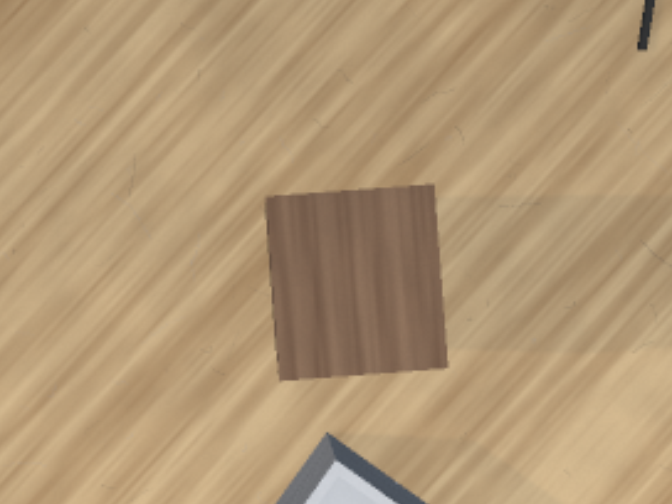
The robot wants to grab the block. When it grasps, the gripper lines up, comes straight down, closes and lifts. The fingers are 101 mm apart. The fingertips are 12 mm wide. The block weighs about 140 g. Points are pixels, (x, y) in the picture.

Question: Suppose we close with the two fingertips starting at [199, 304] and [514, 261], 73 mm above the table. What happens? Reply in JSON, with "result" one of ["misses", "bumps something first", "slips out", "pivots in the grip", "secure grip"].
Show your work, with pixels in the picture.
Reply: Way in: clear.
The fingers overlap it by 8 mm from their tips.
Width at the pads: 52 mm
Once gripped, the pads press on it head-on.
Weight: about 140 g
Center of mass: [343, 275], 1 mm horizontally from the middle of where it's gripped
The pads can hold that.
Answer: {"result": "secure grip"}
